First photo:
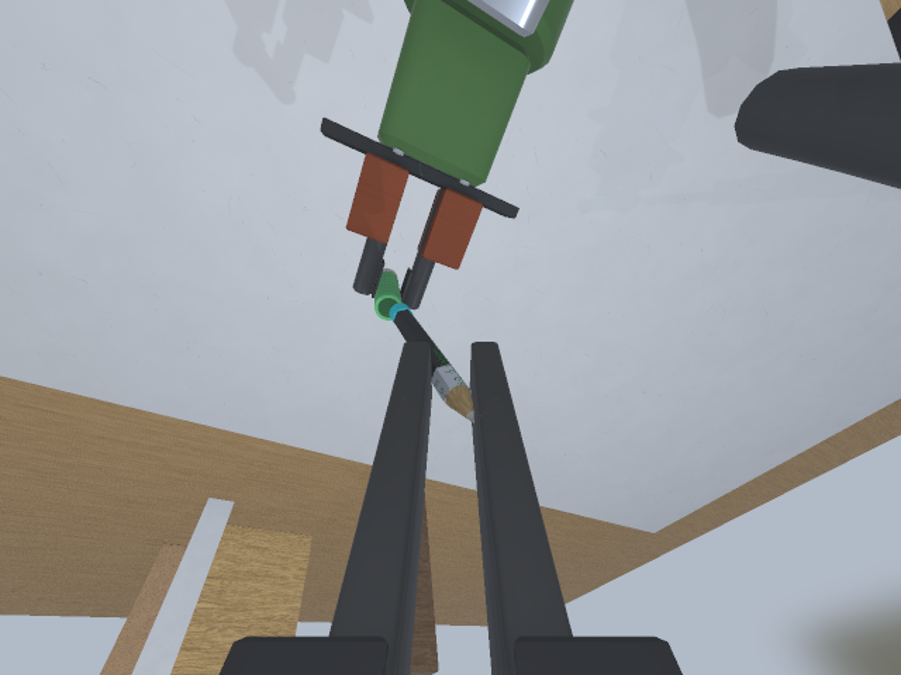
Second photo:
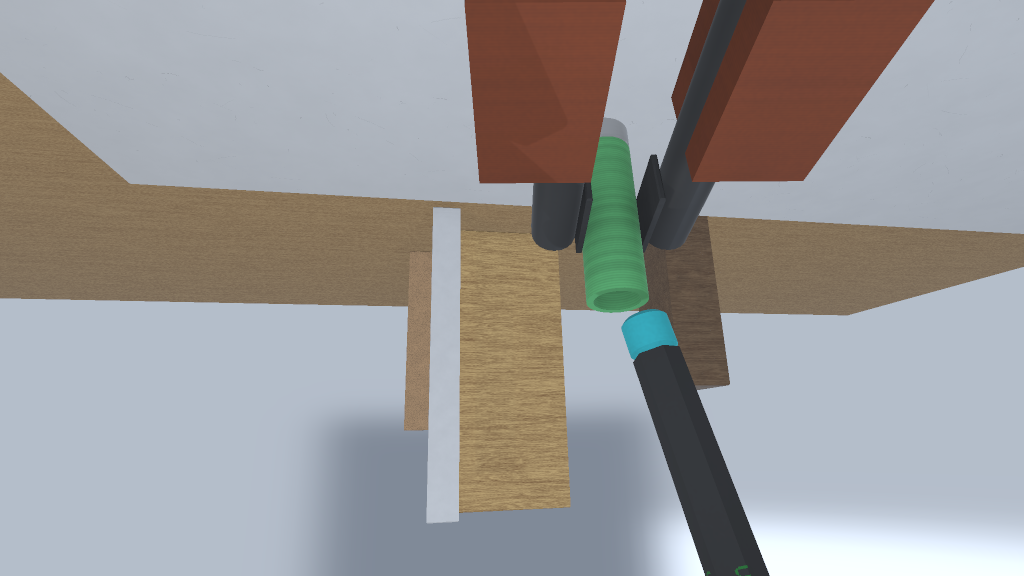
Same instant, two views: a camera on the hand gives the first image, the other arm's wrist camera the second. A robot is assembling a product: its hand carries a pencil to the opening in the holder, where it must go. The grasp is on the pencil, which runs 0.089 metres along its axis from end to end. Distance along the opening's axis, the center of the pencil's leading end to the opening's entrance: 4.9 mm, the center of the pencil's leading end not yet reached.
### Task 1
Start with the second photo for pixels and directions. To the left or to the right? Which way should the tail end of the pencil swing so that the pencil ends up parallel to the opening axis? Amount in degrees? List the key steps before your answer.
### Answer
Leading end at (642, 318)
30 mm back along its center line: (692, 453)
If it were straight, that would be at (659, 458)
The difference has a component of 32.6 px to the right
At about 5.31 px/mm, that's 32.6 / 5.31 = 6.1 mm
Its tail end leans asin(6.1 / 30) = 12° that way, so its leading end points to the left
Answer: left, 12°
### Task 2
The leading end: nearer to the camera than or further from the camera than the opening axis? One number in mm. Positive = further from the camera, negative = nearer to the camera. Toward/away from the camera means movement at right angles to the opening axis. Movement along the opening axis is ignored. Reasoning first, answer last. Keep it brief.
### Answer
The second photo: leading end at (642, 318), opening at (617, 300)
The first photo: leading end at (399, 312), opening at (388, 308)
Let g be the gap along the axis, d the offset away from the second photo's camera, and s the offset to the right in the second photo
s ≈ 5.1 mm
In the second photo it looks 4.4 mm out along the axis: 0.92 g + 0.4 d - 0.01 s = 4.4
In the first photo it looks 2.3 mm out along the axis: 0.38 g + 0.92 d + 0.11 s = 2.3
Solving: g = 4.9 mm, d = -0.1 mm
Answer: -0.1
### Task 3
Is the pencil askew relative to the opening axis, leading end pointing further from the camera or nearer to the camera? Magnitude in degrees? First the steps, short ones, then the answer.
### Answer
If it were straight, the pencil would be seen about 69° from end-on
It's seen about 68° from end-on
Its tail end leans 69 - 68 = 1° nearer to the camera, so its leading end points further from the camera
Answer: further, 1°
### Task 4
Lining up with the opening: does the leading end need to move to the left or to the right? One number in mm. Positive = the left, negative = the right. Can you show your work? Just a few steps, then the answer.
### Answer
Leading end at (642, 318), opening at (617, 300)
Gap along the axis ≈ 4.9 mm
Pushed straight in, it lands at (640, 298)
Its miss has a component of 22.9 px to the right
Scale that way ≈ 4.48 px/mm
Offset = 22.9 / 4.48 = 5.1 mm
Answer: 5.1
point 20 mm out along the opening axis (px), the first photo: (389, 324)
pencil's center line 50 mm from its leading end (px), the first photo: (432, 359)
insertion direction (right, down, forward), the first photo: [-0.18, -0.47, 0.86]
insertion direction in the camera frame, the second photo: [0.00, -0.91, 0.42]
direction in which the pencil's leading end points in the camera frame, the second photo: [-0.20, -0.86, 0.48]
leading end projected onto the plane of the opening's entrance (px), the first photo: (398, 308)
